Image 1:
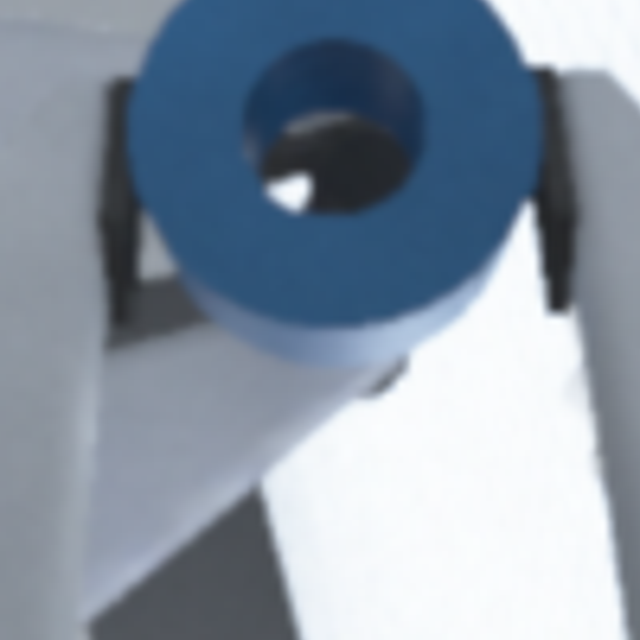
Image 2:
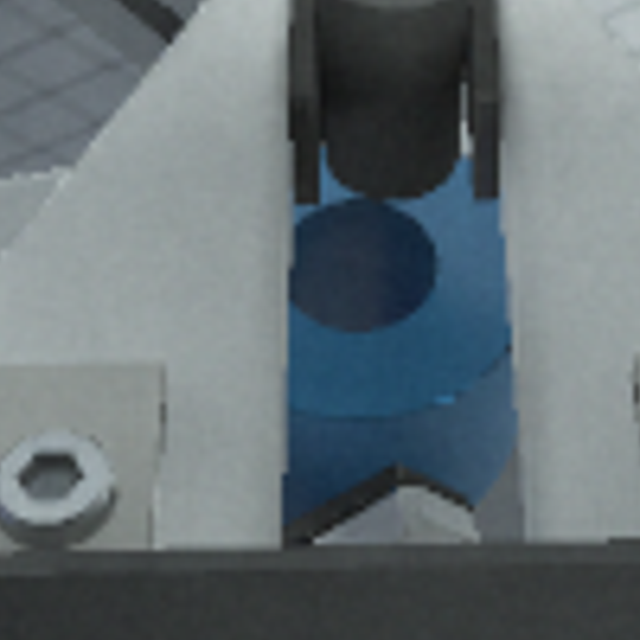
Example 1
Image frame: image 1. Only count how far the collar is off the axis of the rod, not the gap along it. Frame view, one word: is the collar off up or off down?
down

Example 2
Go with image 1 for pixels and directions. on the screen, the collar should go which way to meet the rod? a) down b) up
b

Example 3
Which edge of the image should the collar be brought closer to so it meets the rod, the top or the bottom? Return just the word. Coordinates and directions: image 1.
top

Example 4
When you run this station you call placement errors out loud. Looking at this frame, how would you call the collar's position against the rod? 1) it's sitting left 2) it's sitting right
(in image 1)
1

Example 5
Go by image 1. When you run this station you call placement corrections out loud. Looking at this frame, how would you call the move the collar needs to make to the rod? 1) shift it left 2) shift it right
2

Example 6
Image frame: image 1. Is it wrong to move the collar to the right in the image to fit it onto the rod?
No
